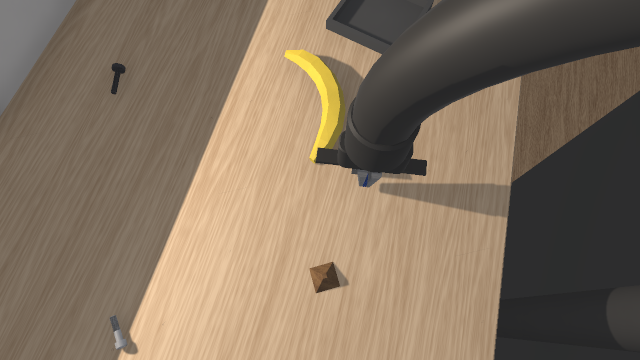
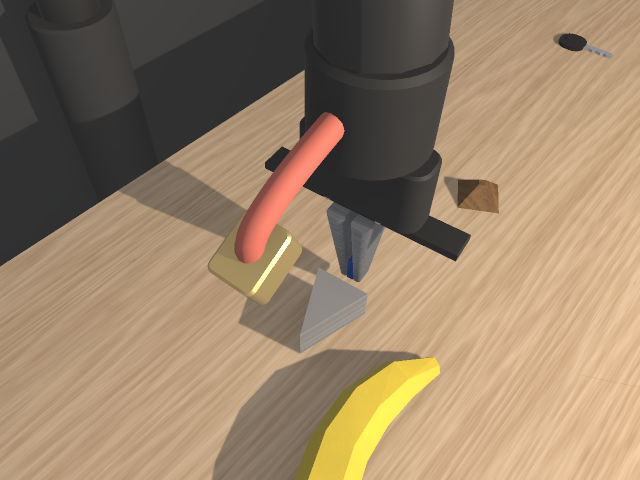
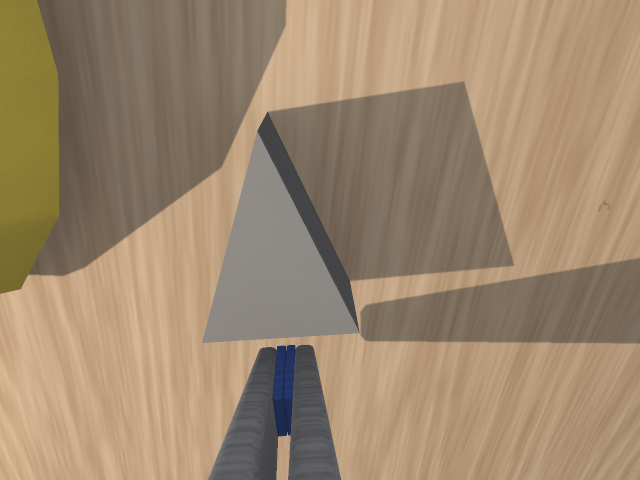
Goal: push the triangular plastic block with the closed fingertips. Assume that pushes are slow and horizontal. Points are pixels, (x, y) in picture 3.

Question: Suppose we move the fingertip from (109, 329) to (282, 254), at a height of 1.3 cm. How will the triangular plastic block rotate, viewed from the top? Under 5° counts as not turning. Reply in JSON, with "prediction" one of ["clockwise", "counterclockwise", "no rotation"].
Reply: {"prediction": "counterclockwise"}
